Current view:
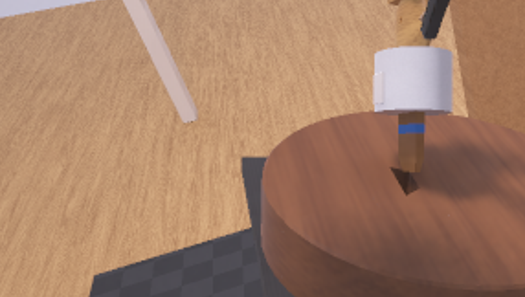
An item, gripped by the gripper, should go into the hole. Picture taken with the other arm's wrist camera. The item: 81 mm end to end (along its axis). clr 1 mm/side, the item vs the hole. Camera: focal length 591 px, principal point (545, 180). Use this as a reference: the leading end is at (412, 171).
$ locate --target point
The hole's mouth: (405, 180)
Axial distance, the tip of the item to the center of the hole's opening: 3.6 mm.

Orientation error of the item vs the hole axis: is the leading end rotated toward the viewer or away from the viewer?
toward

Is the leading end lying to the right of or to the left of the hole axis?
right

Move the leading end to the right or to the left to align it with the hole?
left

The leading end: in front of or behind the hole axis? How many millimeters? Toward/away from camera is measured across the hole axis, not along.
behind, 0.7 mm

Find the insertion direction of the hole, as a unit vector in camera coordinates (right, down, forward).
[-0.22, 0.87, 0.43]

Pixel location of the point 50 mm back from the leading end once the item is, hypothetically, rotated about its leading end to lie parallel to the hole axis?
(431, 41)

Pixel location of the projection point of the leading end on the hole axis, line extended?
(407, 171)

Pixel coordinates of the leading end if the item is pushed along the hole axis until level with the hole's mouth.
(411, 180)
